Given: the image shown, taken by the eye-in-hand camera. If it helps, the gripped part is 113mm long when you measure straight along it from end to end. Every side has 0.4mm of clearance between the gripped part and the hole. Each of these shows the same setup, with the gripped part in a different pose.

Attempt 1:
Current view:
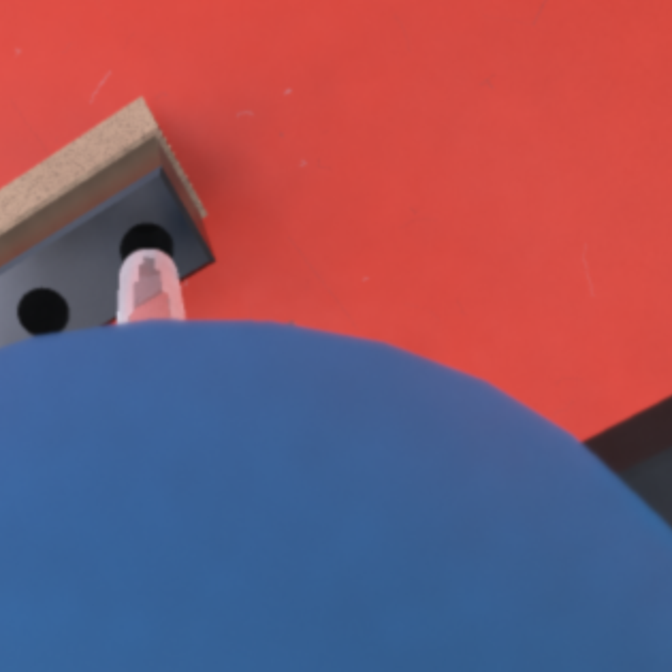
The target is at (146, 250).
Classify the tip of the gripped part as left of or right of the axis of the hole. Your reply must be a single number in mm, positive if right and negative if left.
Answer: 0.0

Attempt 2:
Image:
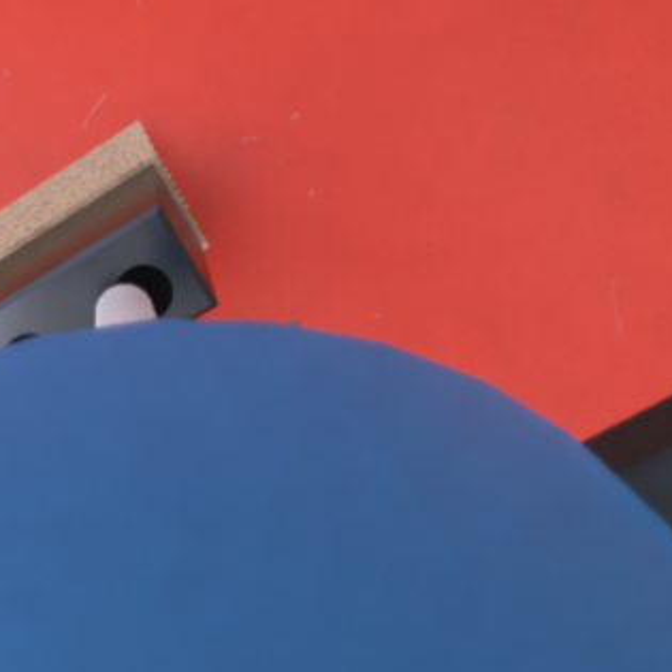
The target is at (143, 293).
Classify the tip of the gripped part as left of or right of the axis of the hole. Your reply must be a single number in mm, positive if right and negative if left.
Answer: -4.9

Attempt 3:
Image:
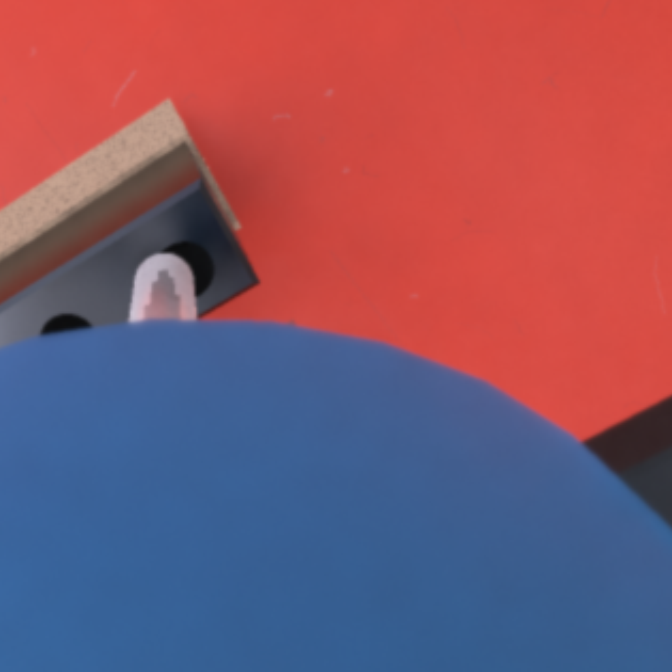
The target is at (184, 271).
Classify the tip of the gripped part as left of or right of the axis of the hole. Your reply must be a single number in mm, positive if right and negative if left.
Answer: -5.2

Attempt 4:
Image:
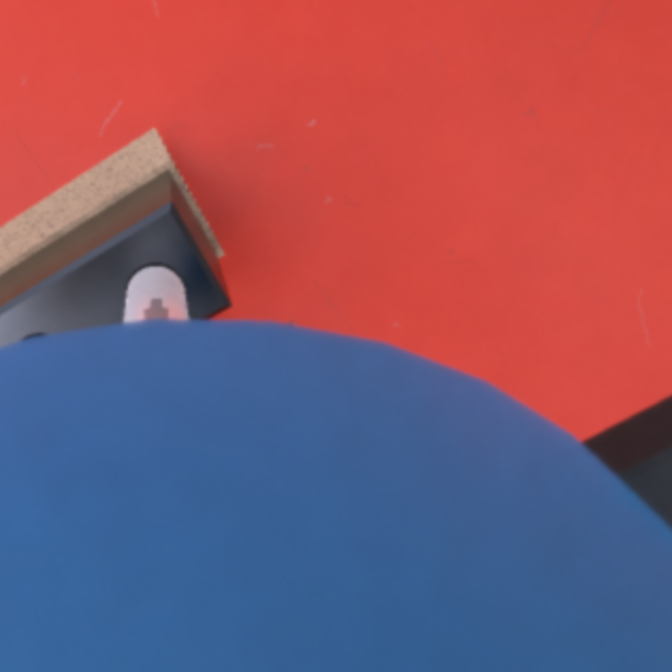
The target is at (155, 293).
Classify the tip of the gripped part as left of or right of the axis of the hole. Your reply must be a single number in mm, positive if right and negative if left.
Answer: 0.1

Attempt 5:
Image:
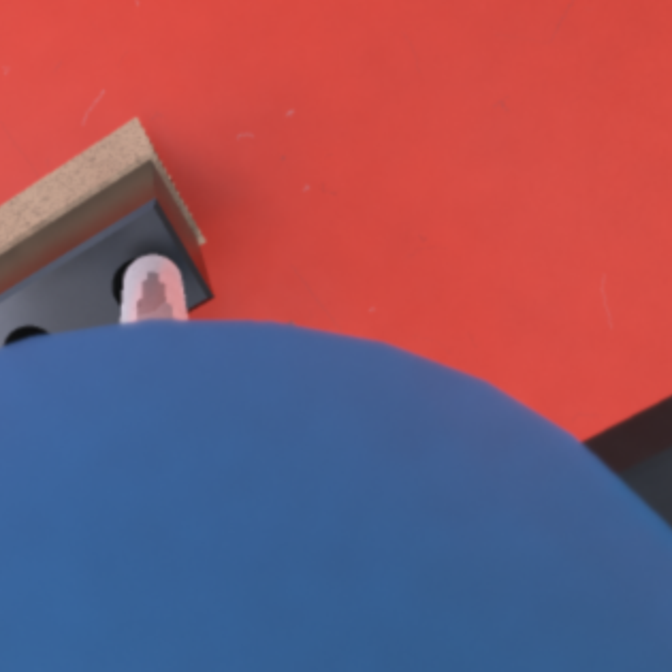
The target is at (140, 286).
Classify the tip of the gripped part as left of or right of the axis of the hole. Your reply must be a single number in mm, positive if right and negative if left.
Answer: 3.1

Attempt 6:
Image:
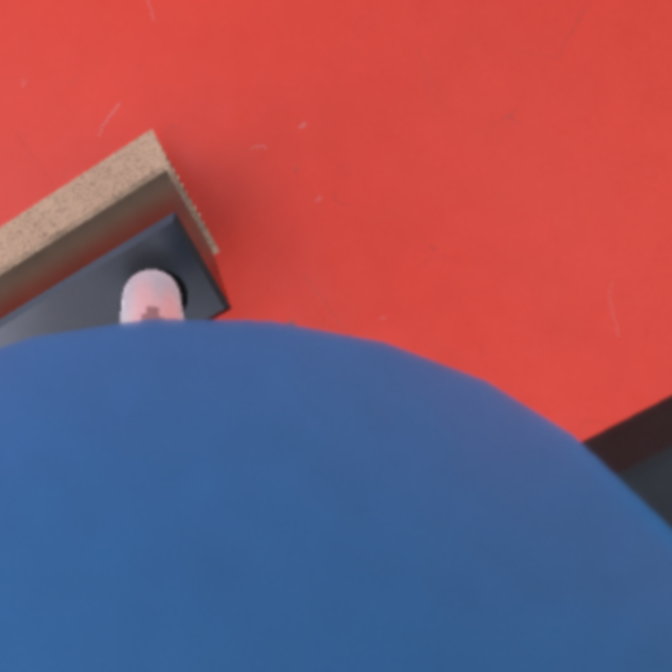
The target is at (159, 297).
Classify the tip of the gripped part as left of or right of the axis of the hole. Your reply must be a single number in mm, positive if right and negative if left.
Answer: -2.1

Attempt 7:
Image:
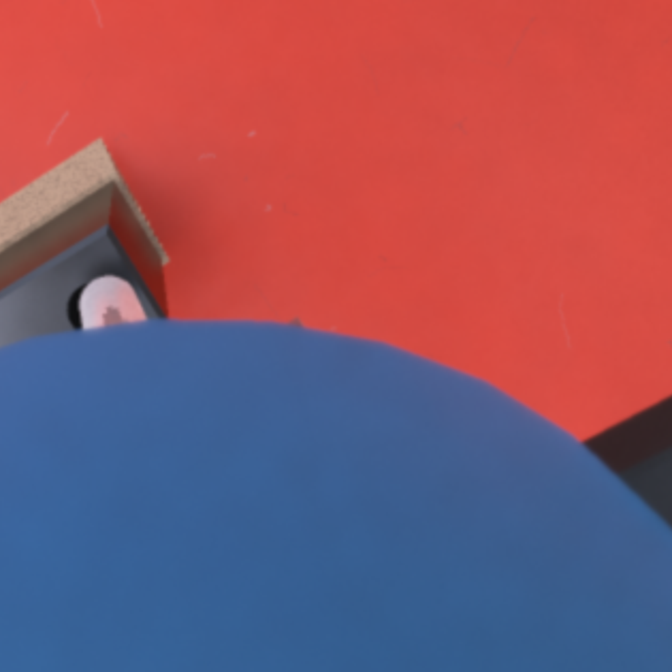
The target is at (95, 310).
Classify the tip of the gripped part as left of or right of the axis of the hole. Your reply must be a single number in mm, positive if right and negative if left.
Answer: 3.1

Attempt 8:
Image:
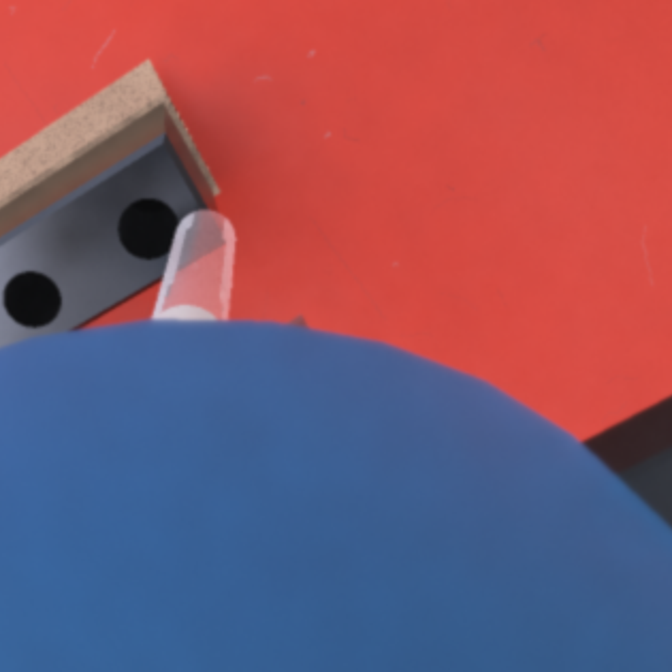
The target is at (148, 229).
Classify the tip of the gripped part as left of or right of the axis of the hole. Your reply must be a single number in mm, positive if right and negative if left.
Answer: 13.5
